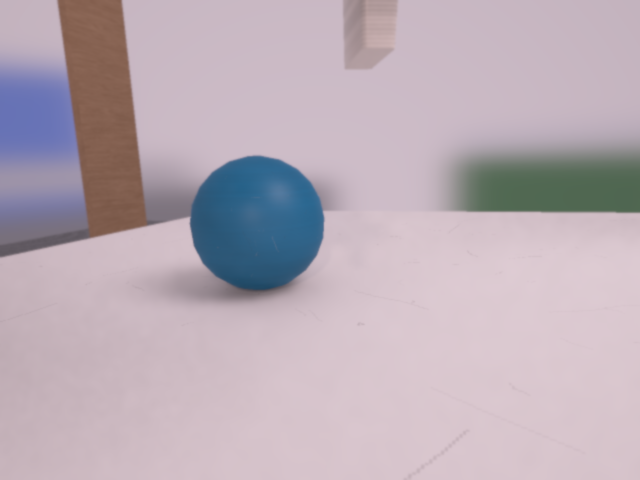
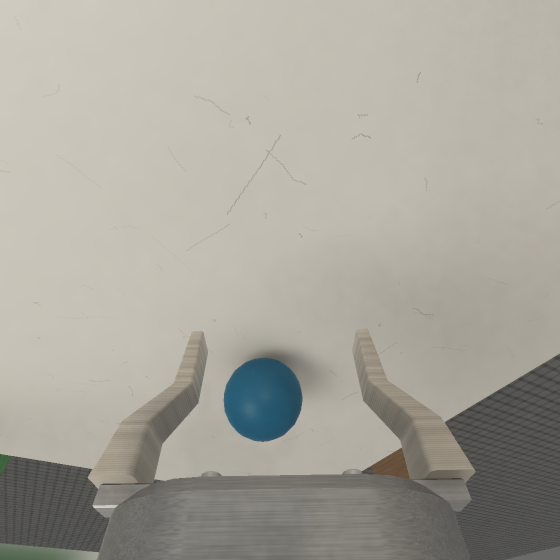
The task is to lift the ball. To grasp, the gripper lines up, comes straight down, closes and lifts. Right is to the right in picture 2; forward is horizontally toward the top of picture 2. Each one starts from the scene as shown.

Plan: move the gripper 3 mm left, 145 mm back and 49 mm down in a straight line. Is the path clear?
No

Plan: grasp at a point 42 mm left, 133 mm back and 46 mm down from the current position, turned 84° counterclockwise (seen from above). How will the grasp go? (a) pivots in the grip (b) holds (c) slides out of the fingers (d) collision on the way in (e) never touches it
d

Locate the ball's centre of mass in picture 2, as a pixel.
[263, 398]
